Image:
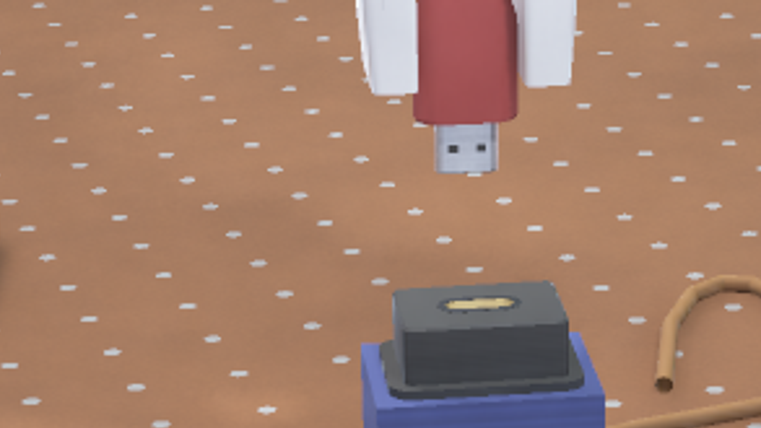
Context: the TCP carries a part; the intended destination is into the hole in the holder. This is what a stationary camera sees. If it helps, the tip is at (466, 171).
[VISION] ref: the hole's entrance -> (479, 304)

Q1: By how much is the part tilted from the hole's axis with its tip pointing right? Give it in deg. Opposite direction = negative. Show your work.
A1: Tip at (466, 171)
20 mm back along its center line: (464, 19)
If it were straight, that would be at (464, 21)
The difference has a component of 0.3 px right
At about 7.75 px/mm, that's 0.3 / 7.75 = 0.0 mm
Its tail end leans asin(0.0 / 20) = 0° that way
Answer: 0
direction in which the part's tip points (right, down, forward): [0.03, 0.93, 0.38]
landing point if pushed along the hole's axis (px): (468, 307)
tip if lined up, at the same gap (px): (477, 168)
